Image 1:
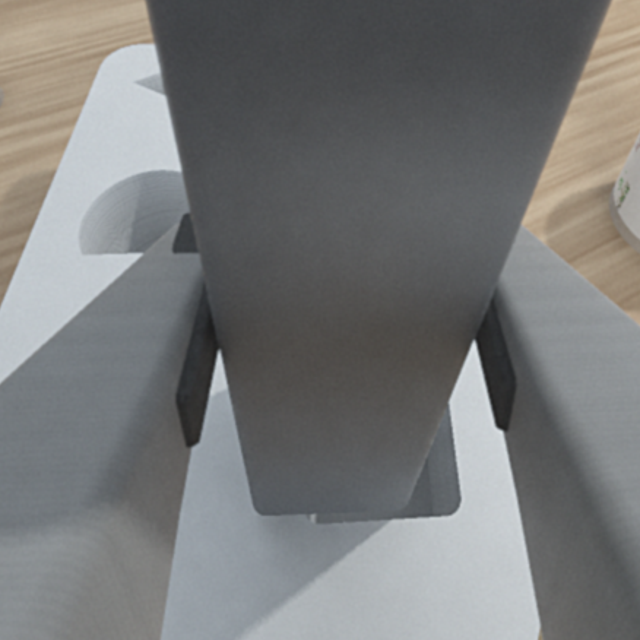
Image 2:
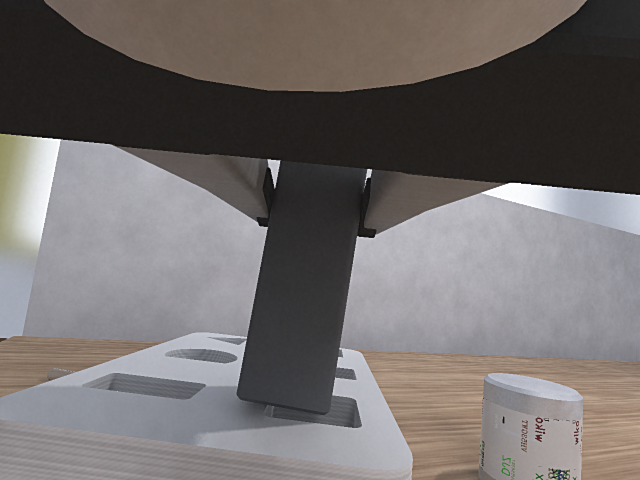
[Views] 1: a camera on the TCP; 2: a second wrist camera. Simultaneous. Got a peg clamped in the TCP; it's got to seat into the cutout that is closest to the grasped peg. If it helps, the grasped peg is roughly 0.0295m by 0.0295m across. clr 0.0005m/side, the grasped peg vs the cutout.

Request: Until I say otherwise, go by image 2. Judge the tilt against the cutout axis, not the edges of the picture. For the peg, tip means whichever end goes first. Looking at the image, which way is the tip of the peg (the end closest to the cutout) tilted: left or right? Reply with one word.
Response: left
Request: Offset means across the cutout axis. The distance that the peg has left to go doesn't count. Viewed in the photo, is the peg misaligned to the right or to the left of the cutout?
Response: Left
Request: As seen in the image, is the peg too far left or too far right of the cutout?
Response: Too far left
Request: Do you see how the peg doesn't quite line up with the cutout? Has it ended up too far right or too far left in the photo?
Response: It's ended up too far left.
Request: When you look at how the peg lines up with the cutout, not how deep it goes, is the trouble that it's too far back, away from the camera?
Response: Yes
